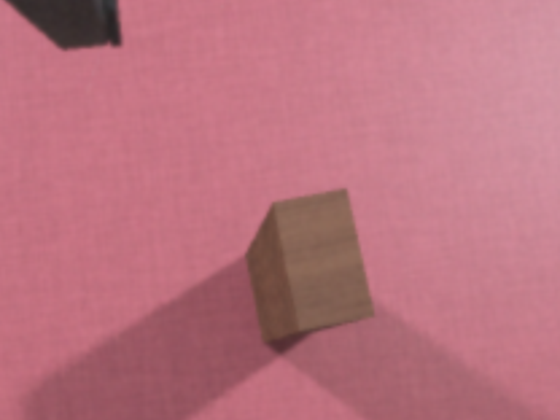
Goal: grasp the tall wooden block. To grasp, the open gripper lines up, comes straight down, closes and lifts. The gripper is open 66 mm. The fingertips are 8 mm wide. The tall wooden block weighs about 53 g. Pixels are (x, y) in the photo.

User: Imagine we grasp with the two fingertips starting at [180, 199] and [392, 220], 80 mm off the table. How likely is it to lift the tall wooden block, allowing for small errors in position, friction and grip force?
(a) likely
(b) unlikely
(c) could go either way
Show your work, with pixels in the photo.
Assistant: Way in: clear.
The fingers overlap it by 49 mm from their tips.
They only catch its edge, so the first finger pushes it aside.
Answer: b
